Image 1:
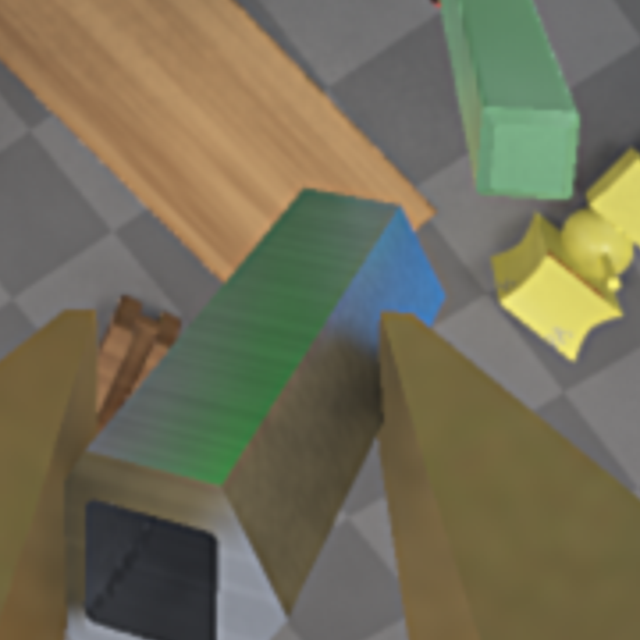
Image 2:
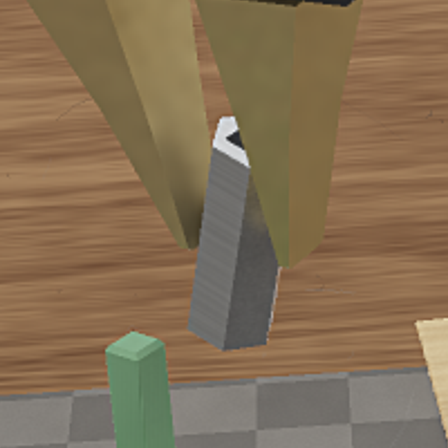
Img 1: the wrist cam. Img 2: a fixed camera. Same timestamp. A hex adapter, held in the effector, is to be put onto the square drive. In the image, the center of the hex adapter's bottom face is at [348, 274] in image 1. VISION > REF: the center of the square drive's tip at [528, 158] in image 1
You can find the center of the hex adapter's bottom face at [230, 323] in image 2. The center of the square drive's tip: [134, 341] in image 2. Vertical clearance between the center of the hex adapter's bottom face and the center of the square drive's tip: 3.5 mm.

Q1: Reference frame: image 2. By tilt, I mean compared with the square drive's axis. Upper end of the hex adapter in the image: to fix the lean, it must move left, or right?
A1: left

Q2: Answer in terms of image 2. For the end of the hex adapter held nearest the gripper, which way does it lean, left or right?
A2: right

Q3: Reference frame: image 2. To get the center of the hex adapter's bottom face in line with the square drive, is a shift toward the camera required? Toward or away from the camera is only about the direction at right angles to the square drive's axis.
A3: No

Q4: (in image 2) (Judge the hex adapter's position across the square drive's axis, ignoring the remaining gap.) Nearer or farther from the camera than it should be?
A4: nearer

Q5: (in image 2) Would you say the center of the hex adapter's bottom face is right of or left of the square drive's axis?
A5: Right

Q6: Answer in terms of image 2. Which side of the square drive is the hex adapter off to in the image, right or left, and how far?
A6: Right, 20.8 mm

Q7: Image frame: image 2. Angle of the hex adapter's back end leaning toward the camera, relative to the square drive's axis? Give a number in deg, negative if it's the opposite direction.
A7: +12

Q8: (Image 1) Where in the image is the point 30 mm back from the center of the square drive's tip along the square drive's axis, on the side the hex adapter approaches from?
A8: [574, 317]

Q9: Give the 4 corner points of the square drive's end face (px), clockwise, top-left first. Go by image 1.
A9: [491, 119], [572, 124], [565, 197], [485, 192]

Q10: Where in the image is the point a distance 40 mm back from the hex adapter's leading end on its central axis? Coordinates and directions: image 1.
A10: [197, 505]

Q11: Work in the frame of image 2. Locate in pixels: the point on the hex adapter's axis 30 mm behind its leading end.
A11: [246, 212]

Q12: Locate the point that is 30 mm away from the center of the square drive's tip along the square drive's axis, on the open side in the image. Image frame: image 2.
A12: [120, 216]

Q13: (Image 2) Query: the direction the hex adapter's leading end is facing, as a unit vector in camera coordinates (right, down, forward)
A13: [-0.12, 0.75, 0.65]

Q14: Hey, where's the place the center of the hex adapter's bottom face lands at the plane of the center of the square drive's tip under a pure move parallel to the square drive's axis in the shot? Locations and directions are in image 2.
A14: [231, 338]

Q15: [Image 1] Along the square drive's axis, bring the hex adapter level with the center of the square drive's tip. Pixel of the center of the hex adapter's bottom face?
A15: [348, 257]
